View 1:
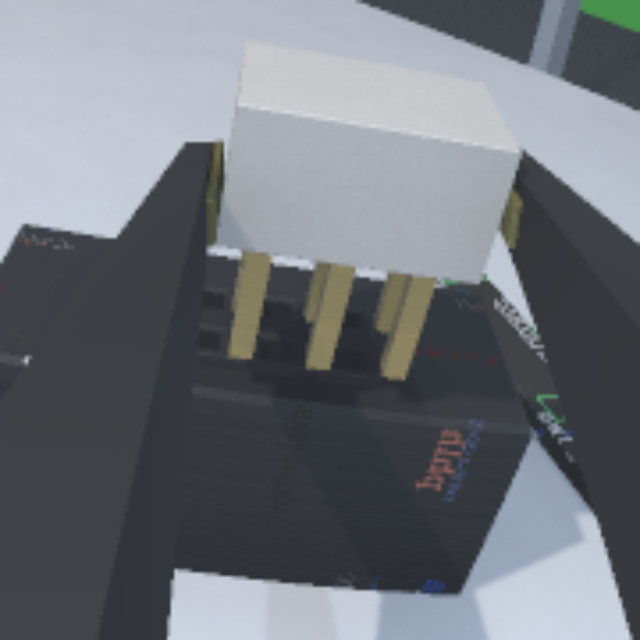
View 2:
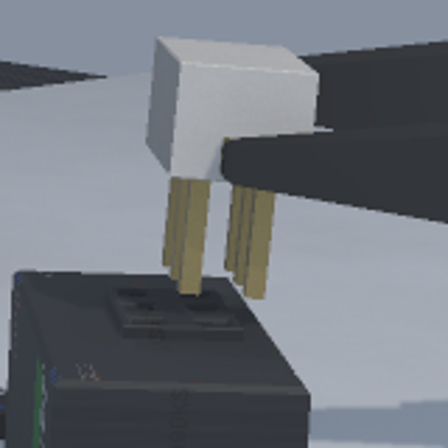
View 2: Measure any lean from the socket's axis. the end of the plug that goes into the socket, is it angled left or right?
left

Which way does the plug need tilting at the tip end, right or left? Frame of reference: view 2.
Right

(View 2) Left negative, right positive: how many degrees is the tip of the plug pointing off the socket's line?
-3°

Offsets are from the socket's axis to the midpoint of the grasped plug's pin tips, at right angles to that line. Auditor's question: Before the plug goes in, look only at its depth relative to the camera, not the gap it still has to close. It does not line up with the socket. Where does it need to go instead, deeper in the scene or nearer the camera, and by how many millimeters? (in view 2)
Nearer the camera, 7 mm

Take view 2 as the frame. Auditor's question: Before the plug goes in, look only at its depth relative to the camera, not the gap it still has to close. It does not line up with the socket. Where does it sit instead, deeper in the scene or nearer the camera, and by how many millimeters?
Deeper in the scene, 7 mm

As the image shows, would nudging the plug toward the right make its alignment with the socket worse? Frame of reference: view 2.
Yes

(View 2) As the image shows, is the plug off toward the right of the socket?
Yes
